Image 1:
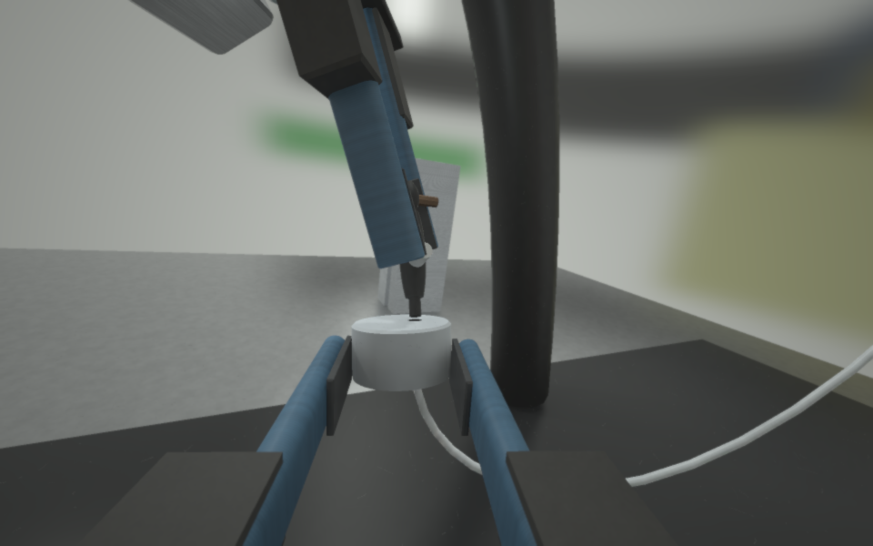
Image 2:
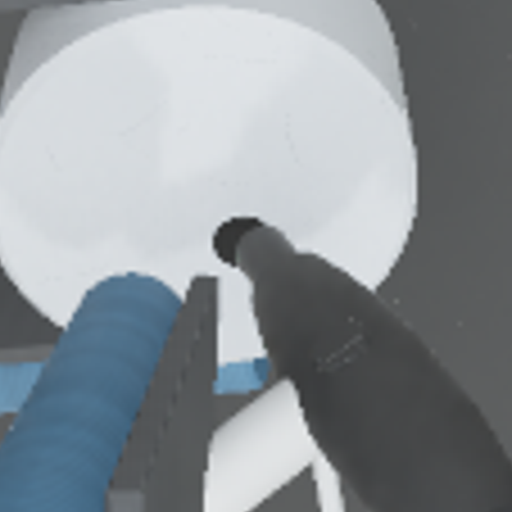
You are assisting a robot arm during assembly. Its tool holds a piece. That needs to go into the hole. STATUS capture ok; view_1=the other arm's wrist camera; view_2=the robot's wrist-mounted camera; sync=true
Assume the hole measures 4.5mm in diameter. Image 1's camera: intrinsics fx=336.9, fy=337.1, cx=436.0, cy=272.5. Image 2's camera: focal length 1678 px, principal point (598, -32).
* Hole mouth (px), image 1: (414, 320)
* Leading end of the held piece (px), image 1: (415, 316)
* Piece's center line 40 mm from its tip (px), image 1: (409, 205)
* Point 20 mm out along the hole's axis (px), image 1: (414, 256)
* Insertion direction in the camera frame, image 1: [0.01, 1.00, 0.03]
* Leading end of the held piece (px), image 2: (260, 249)
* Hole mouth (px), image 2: (243, 242)
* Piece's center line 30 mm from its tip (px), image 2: (440, 481)
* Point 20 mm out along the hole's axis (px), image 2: (244, 427)
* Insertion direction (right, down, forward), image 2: [-0.19, -0.43, 0.88]
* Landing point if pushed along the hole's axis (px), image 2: (260, 241)
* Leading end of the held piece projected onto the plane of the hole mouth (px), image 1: (415, 319)
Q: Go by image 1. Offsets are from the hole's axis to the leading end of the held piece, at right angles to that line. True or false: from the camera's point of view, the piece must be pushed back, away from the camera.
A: False
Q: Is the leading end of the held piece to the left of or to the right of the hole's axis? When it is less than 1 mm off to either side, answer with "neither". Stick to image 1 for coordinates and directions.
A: neither
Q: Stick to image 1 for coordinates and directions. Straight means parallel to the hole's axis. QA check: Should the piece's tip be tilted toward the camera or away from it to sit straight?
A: The tip should be tilted 20° away from the camera.
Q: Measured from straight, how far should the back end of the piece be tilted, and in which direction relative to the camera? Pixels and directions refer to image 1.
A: 20°, toward the camera
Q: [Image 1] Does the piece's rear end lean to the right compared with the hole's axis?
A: No
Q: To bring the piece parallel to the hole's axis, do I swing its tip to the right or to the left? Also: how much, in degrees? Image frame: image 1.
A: Left, 2°
